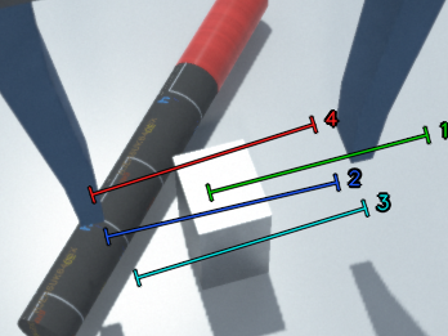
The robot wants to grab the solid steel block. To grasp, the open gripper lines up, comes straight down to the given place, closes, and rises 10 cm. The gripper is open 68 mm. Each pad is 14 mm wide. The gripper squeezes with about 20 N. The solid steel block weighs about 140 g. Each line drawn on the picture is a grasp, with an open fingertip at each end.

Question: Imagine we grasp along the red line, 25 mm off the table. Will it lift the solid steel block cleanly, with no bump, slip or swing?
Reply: Yes
